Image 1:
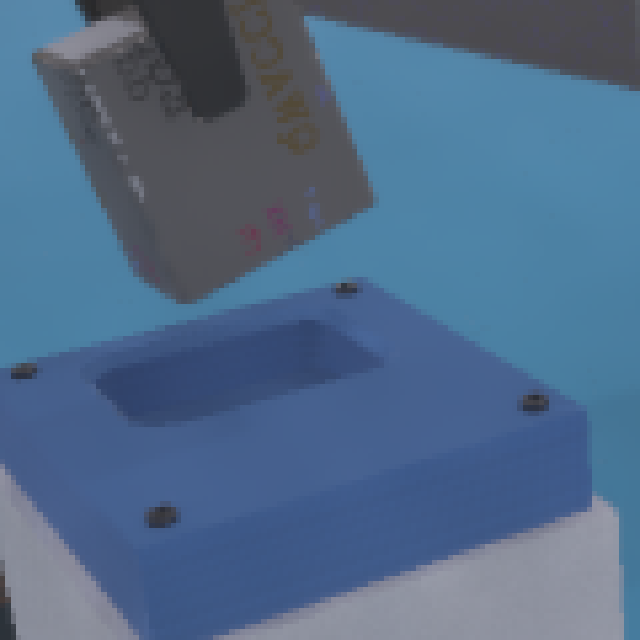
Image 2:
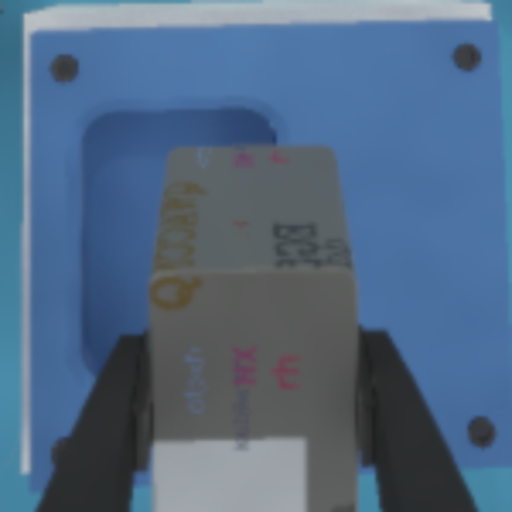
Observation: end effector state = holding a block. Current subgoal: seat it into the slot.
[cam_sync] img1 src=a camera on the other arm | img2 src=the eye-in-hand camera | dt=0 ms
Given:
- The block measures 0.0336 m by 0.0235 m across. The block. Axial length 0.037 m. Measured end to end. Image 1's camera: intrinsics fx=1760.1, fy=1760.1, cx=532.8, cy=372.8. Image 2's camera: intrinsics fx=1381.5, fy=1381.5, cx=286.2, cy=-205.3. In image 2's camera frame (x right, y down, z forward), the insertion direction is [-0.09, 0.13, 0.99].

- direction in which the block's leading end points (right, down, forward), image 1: [0.32, 0.84, 0.44]
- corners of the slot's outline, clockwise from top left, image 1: [82, 364], [315, 304], [396, 357], [147, 427]
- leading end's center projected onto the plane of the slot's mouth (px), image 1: [274, 376]
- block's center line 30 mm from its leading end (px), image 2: [254, 378]
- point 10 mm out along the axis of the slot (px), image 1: [229, 302]
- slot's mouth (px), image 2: [180, 246]
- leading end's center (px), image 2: [252, 260]
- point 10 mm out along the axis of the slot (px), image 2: [180, 259]

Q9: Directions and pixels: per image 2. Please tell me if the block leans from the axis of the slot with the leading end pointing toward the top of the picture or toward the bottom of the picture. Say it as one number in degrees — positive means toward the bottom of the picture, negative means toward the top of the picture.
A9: -15.0
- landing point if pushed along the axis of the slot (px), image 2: [243, 231]
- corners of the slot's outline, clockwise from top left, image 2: [78, 113], [277, 107], [283, 381], [79, 391]
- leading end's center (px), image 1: [255, 239]
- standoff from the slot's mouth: 22.4 mm

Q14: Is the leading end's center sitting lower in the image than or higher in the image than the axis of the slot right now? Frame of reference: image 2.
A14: higher

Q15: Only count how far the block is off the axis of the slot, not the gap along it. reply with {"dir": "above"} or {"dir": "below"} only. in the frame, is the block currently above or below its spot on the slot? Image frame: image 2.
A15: {"dir": "above"}
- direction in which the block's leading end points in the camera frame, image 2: [-0.03, -0.13, 0.99]
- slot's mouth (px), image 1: [238, 361]

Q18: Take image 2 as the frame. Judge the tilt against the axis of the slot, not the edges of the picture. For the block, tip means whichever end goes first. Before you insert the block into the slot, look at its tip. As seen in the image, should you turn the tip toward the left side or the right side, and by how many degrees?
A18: The left side, 3.1 degrees

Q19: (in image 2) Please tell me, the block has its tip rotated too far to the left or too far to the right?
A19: Too far to the right.

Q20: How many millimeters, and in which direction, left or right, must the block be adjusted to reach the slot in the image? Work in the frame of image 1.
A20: 5.2 mm, left

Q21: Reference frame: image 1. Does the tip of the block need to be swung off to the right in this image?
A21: No.
